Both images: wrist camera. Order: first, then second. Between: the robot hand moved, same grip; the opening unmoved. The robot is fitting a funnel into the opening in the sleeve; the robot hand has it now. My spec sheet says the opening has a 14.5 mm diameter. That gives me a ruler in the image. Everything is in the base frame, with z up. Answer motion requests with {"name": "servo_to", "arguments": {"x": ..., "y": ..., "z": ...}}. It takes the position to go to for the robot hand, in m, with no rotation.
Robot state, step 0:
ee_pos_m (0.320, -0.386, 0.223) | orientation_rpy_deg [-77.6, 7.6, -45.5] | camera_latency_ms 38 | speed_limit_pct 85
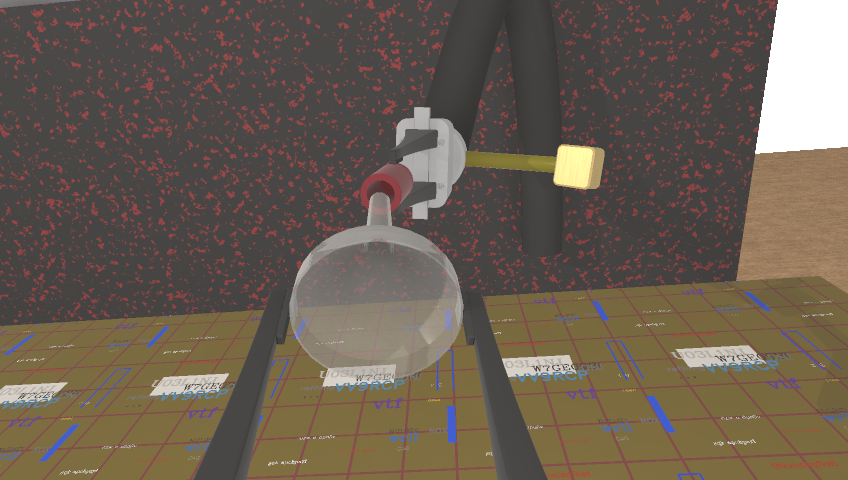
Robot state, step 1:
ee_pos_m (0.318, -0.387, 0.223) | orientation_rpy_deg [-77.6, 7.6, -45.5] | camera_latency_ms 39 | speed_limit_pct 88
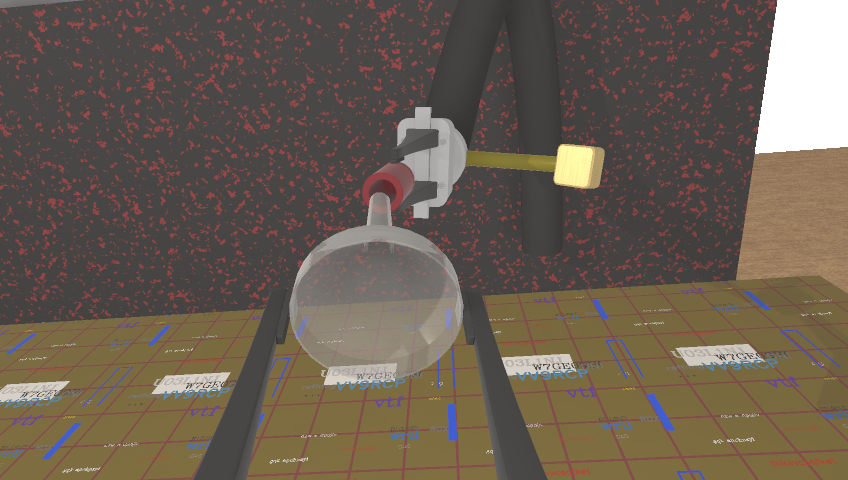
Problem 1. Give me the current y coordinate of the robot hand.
-0.387
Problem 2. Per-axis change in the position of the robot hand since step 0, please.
(-0.002, -0.001, 0.000)
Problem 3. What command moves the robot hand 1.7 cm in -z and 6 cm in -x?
{"name": "servo_to", "arguments": {"x": 0.258, "y": -0.387, "z": 0.206}}
